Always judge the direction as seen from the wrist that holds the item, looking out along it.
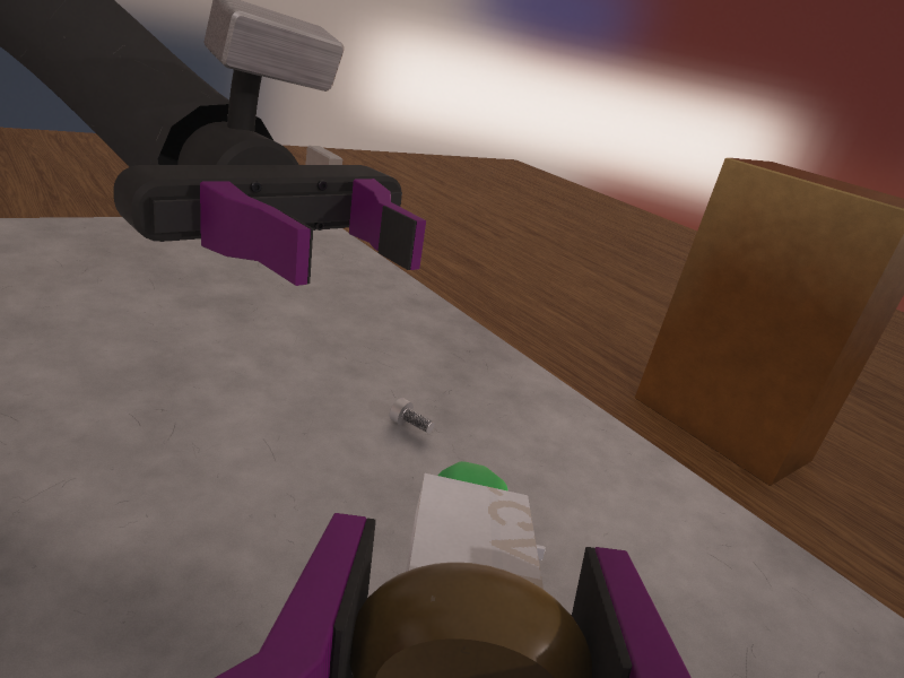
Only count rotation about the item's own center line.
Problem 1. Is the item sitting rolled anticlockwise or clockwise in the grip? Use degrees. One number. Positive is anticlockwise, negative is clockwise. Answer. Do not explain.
-5
